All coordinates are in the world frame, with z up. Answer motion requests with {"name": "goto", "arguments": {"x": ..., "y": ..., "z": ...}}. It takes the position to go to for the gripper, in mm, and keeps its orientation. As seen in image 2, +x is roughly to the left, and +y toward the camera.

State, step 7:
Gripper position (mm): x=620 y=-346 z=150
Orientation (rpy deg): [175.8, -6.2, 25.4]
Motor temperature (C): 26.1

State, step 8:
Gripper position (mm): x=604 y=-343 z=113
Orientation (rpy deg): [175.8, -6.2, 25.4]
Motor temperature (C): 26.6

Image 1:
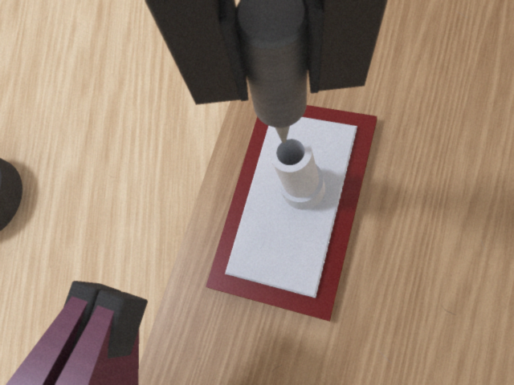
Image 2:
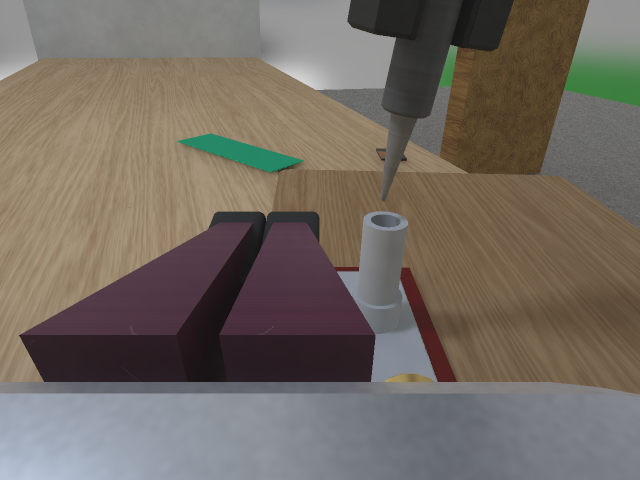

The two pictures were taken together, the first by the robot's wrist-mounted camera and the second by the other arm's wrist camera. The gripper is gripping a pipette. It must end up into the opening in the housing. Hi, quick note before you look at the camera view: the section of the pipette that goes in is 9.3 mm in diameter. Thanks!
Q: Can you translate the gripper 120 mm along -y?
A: {"name": "goto", "arguments": {"x": 604, "y": -463, "z": 113}}
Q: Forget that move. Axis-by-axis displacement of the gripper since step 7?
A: x=-16 y=3 z=-37
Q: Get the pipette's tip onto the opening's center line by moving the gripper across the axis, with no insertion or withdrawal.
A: {"name": "goto", "arguments": {"x": 602, "y": -342, "z": 113}}
